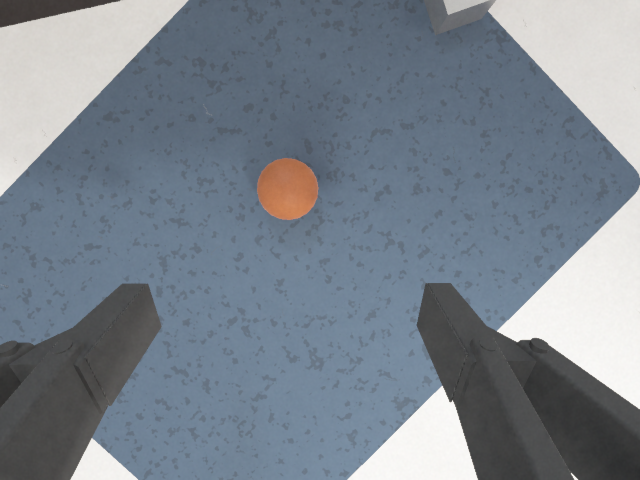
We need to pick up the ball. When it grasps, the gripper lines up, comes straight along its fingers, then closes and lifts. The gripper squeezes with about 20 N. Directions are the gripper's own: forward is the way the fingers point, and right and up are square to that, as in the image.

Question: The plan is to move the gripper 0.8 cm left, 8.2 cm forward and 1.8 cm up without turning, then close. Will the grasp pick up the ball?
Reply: No.

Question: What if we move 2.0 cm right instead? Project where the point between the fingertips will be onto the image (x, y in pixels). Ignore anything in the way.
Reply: (338, 305)

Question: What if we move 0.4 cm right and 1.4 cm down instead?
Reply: (299, 331)
